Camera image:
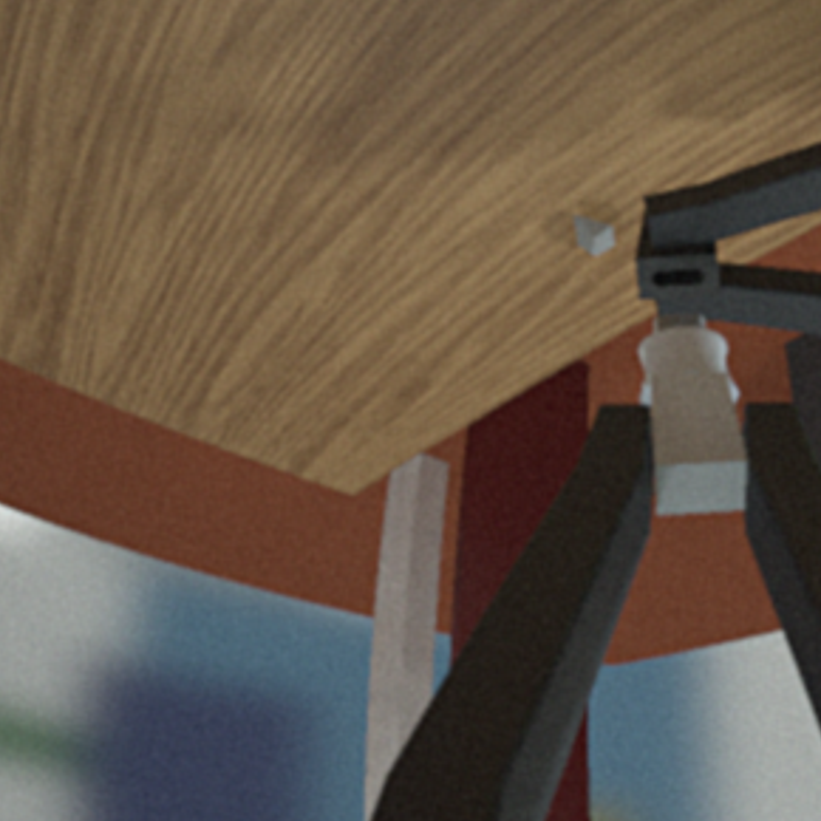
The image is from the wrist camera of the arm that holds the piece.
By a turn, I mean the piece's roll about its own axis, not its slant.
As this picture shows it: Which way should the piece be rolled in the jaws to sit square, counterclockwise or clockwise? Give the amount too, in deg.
0°
